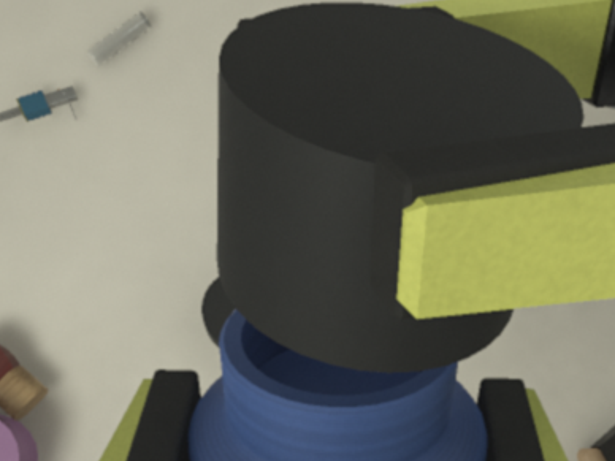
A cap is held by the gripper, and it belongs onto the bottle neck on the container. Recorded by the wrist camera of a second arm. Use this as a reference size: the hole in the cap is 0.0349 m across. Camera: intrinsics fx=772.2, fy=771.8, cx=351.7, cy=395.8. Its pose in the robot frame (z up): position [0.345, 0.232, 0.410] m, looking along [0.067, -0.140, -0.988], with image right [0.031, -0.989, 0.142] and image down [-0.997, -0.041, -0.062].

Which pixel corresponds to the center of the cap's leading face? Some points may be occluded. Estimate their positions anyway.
(368,268)
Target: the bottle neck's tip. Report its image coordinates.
(340,333)
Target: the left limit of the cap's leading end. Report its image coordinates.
(218,250)
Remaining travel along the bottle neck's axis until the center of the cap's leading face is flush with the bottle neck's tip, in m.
0.0094 m
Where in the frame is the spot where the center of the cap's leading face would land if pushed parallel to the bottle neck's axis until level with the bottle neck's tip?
(365,327)
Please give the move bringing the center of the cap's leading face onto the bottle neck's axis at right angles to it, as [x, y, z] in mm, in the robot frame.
[-1.1, 3.7, 0.7]
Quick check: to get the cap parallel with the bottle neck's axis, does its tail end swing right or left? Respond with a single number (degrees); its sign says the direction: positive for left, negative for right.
6
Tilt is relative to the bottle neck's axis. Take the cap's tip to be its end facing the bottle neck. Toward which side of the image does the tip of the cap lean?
Left
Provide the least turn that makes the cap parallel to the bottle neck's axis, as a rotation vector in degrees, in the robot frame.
[-4, 8, 4]
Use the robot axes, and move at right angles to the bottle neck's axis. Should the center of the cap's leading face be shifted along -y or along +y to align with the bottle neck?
+y
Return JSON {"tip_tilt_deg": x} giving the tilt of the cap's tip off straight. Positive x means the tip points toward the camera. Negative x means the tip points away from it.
{"tip_tilt_deg": -7}
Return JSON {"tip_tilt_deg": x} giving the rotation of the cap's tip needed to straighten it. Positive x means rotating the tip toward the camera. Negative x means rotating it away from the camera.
{"tip_tilt_deg": 7}
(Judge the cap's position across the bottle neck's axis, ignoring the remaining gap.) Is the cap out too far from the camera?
Yes
